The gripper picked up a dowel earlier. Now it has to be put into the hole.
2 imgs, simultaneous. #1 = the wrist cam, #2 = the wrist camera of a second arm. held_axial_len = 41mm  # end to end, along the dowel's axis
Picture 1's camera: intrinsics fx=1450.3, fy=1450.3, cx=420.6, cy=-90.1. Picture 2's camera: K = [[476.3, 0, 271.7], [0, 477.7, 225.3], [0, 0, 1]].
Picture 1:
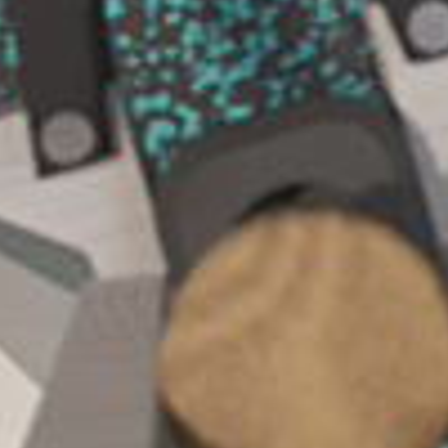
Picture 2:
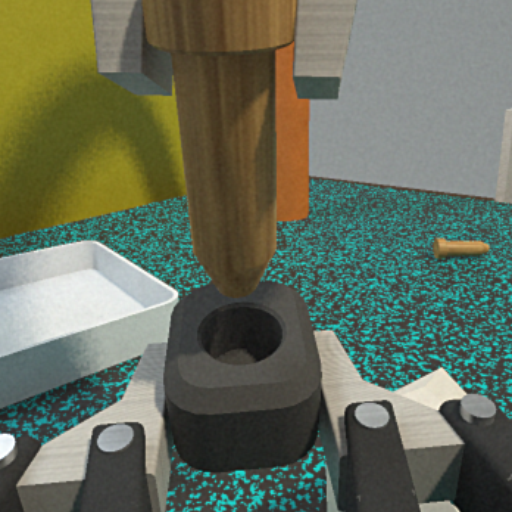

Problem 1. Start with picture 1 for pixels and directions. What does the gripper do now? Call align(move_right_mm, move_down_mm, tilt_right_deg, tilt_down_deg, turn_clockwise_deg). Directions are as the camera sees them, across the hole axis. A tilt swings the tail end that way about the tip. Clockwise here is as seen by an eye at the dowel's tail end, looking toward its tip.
align(-0.1, 0.6, 0, 0, 0)

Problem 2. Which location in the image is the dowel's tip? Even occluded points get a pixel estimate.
(305,266)

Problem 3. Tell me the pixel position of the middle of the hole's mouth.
(302,259)

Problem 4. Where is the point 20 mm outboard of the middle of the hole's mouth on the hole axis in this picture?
(305,294)

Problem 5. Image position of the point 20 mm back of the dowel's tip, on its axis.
(308,307)

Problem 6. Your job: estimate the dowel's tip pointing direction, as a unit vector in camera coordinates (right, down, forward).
[-0.09, 0.11, 0.99]

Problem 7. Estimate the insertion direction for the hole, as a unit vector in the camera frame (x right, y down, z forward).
[-0.09, 0.11, 0.99]

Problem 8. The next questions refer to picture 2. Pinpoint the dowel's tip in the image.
(237,285)

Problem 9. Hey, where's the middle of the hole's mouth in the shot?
(241,331)

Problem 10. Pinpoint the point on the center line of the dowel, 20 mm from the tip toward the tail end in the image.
(230,159)

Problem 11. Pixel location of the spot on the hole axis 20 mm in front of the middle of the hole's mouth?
(235,223)

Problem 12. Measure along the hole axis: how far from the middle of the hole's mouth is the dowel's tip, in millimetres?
9.7 mm

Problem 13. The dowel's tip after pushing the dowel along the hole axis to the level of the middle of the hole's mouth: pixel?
(240,333)

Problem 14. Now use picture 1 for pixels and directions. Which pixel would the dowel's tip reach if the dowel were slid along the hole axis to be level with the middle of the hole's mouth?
(304,251)
